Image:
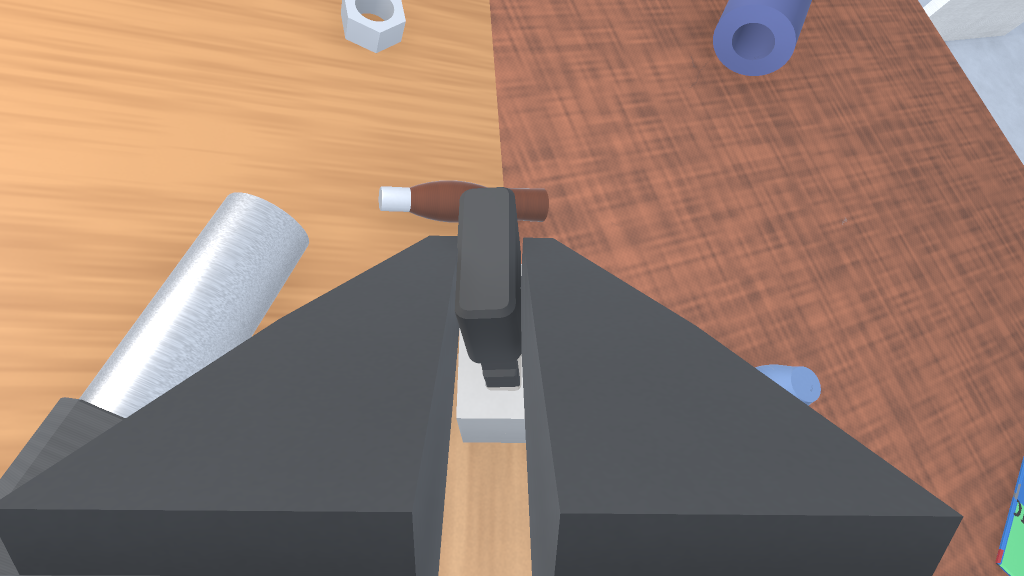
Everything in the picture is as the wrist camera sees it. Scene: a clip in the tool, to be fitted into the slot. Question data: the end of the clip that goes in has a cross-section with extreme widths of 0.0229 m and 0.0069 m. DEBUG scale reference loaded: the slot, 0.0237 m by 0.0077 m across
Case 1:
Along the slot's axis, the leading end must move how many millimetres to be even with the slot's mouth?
2.1 mm
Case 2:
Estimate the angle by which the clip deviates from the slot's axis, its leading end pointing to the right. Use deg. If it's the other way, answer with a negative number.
+6
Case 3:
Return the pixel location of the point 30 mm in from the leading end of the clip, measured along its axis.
(489, 264)
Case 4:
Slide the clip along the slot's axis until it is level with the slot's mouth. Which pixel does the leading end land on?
(503, 345)
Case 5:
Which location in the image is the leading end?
(503, 342)
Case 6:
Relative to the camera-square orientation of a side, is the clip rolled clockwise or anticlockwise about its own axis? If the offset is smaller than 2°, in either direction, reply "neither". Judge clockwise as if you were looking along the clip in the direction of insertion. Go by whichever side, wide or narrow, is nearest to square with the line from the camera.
Clockwise
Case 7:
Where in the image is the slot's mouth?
(503, 337)
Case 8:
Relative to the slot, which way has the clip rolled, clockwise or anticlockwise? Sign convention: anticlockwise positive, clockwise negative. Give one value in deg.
+1
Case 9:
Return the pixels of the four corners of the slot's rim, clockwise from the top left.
(487, 287), (521, 287), (521, 390), (485, 390)
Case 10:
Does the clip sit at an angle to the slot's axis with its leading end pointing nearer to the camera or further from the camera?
Nearer
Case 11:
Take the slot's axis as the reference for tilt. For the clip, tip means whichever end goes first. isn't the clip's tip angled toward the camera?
yes
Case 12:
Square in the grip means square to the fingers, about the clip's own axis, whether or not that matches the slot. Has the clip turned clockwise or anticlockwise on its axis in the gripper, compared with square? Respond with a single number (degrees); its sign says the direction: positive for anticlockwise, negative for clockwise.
0
